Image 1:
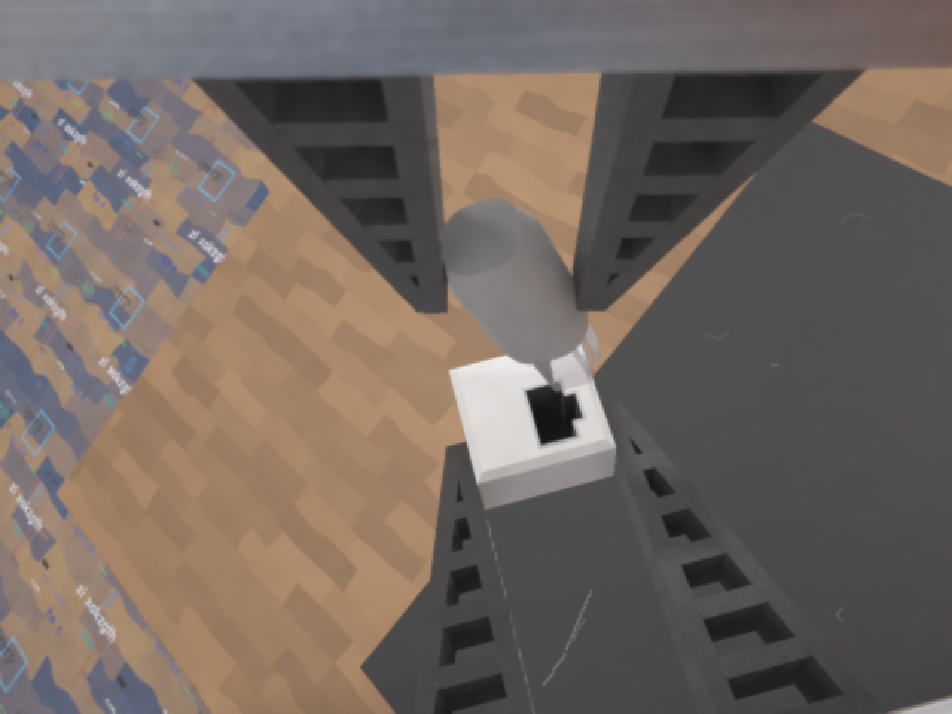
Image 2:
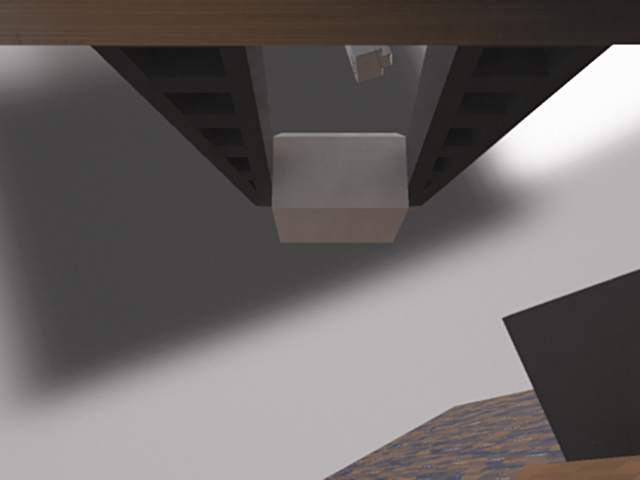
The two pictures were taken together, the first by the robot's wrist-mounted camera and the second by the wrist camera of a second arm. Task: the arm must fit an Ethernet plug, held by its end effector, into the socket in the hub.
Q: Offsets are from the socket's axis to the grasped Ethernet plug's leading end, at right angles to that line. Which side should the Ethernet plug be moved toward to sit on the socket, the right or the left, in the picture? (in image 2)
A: left

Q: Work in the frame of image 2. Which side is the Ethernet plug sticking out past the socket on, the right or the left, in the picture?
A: right

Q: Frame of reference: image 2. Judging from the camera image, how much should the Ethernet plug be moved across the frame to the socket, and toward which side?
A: 4 mm toward the left

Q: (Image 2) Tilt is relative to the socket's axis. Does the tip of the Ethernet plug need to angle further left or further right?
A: Further left

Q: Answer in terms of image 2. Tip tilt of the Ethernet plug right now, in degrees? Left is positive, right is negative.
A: -16°

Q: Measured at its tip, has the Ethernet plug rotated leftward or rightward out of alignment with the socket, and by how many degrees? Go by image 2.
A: Rightward, 16°
